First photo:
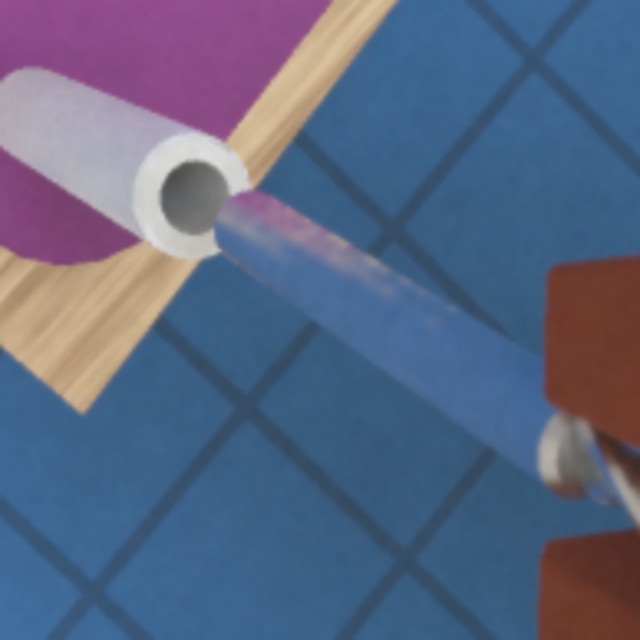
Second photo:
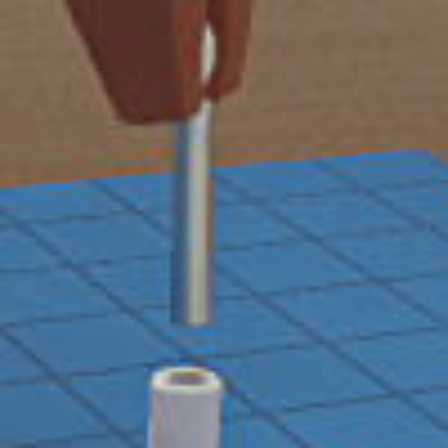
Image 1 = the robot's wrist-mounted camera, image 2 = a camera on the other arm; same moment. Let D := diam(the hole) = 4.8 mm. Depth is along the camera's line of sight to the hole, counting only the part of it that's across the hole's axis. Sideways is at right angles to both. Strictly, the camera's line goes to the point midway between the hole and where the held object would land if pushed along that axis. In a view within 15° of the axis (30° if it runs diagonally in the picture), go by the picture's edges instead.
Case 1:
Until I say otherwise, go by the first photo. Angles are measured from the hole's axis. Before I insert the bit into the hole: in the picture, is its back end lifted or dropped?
Dropped
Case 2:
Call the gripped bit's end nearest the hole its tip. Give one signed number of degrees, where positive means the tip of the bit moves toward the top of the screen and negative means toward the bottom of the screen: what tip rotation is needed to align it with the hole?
-4
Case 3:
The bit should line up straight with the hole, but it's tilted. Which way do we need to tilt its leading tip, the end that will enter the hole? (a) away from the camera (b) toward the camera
a
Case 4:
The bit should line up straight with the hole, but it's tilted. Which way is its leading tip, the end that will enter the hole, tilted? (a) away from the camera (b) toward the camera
b
